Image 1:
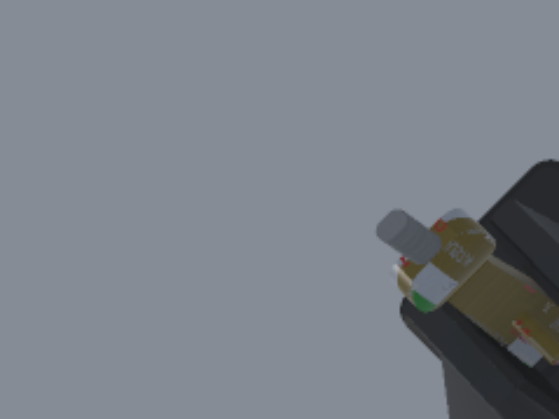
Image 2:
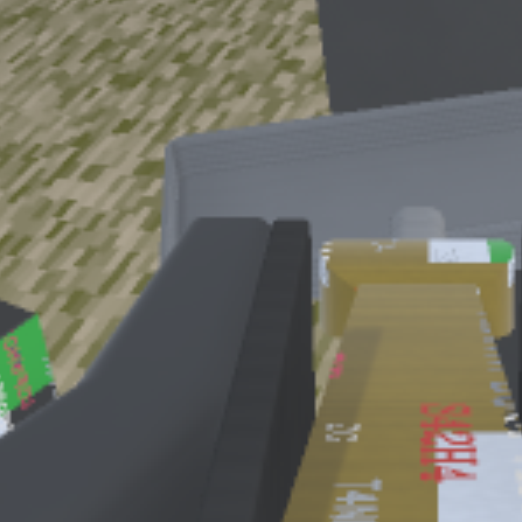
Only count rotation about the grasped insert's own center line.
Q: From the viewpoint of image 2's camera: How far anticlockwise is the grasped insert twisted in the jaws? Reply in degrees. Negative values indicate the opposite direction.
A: 0
